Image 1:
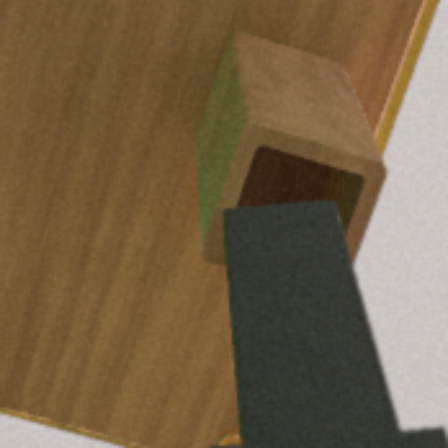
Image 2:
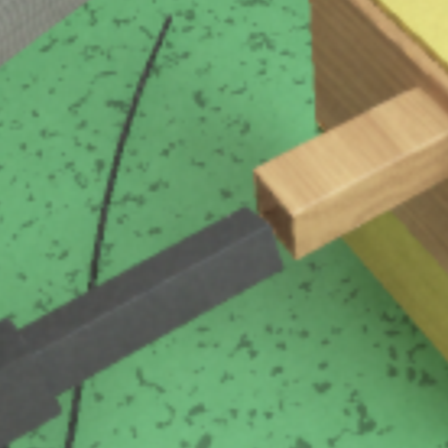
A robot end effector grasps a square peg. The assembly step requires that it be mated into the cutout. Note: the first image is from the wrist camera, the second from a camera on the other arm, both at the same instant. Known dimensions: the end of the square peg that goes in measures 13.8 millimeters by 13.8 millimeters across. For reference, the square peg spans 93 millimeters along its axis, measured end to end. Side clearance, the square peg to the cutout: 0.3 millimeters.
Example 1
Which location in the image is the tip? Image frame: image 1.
(282, 257)
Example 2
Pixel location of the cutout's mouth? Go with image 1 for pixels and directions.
(294, 212)
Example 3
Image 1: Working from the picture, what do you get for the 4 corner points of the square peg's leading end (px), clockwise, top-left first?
(221, 208), (335, 199), (341, 305), (229, 315)
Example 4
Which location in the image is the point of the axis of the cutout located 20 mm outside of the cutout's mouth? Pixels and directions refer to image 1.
(306, 271)
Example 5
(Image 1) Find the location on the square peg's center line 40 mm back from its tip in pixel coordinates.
(308, 404)
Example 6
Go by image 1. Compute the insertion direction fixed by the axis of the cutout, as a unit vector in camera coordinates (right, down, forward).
[-0.06, -0.27, 0.96]
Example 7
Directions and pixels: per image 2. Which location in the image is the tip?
(264, 237)
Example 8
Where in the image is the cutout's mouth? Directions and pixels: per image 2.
(274, 215)
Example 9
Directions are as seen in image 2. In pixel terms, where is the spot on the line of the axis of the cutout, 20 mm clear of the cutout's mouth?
(206, 252)
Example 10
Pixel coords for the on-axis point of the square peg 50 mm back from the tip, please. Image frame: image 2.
(88, 334)
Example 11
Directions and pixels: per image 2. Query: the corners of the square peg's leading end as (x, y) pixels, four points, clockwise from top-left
(244, 204), (270, 224), (285, 270), (259, 249)
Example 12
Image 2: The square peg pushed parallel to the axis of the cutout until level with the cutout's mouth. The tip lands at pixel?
(283, 227)
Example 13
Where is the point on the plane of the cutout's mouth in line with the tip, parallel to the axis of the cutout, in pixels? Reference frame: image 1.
(279, 241)
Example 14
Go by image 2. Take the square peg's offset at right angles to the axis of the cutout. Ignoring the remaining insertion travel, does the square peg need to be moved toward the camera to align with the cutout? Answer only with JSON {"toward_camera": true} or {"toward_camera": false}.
{"toward_camera": false}
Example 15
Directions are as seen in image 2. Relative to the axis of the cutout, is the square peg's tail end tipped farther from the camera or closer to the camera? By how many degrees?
0.0°
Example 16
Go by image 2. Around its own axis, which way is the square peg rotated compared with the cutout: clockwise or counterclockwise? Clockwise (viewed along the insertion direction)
Counterclockwise
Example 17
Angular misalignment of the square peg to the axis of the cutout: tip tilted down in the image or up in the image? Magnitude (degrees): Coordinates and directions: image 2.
0.0°
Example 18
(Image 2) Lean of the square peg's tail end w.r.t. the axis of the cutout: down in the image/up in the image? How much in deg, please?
0.0°
